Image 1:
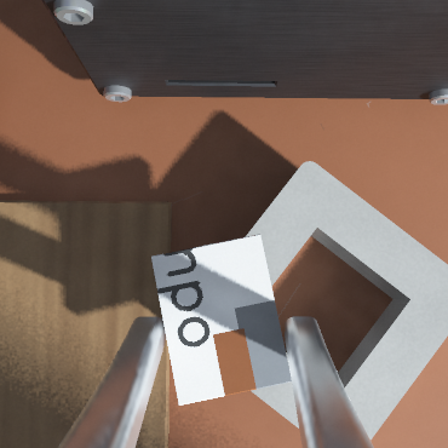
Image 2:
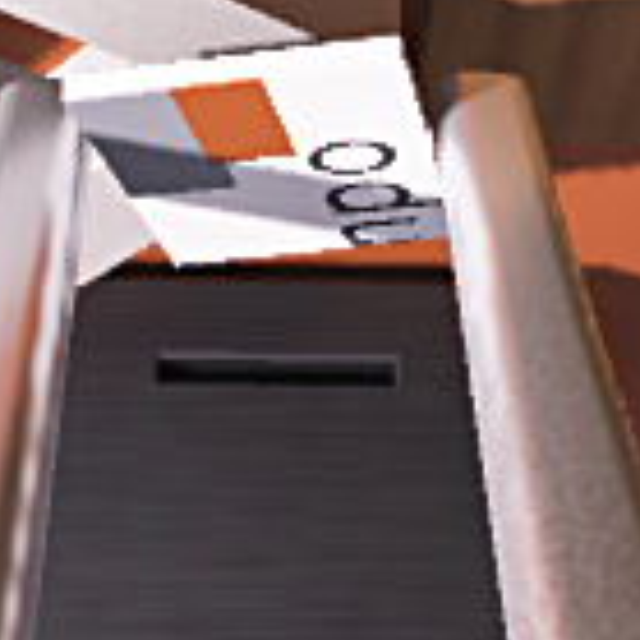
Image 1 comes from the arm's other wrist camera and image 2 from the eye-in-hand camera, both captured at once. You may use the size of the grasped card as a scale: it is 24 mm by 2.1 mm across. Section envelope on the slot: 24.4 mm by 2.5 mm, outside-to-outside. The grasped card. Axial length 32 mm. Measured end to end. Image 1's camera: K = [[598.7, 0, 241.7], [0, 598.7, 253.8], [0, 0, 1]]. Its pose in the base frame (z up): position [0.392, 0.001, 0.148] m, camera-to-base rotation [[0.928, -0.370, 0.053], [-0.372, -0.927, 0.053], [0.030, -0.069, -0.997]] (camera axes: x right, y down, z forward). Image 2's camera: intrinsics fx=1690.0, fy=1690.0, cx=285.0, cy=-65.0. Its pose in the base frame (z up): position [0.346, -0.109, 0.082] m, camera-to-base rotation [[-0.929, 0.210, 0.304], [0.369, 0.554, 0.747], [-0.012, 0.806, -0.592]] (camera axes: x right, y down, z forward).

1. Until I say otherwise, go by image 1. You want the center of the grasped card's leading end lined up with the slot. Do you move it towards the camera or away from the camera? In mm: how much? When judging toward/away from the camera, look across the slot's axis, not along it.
away, 3 mm
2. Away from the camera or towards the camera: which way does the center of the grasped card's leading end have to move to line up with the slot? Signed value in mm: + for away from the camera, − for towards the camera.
3
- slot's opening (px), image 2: (277, 369)
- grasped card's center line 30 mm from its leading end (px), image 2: (235, 81)
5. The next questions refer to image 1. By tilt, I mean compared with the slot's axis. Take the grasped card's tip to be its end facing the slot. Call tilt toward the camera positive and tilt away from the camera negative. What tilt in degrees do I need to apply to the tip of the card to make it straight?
+4.8°
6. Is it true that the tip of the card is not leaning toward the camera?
Yes
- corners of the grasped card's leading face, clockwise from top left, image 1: (151, 256), (260, 233), (260, 235), (152, 257)
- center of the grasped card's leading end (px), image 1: (206, 245)
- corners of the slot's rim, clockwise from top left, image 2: (160, 357), (395, 359), (395, 382), (159, 379)
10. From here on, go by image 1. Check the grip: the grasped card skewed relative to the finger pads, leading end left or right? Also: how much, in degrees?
left, 11.7°
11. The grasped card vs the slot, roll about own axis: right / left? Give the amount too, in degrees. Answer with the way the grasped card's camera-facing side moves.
left, 1.7°
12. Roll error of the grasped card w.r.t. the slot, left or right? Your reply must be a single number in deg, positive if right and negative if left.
-1.7
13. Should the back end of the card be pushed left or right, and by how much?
Left, 11.5°
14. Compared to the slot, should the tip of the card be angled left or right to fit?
Right.
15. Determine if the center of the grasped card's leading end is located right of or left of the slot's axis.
left
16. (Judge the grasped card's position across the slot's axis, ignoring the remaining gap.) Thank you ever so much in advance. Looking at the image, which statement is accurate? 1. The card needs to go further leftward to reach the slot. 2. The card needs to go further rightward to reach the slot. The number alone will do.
2
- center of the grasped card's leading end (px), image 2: (314, 239)
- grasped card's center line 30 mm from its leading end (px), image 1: (233, 383)
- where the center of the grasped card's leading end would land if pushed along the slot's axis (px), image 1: (206, 77)
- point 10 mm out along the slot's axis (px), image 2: (277, 330)
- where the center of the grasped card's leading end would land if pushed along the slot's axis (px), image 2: (308, 402)
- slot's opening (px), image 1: (221, 83)
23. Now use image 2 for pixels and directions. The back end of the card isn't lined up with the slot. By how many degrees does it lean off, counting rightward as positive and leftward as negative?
-11.5°
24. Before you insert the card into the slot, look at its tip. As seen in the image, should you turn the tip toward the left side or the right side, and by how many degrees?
The left side, 11.5 degrees
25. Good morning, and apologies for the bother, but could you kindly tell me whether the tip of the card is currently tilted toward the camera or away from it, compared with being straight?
Away
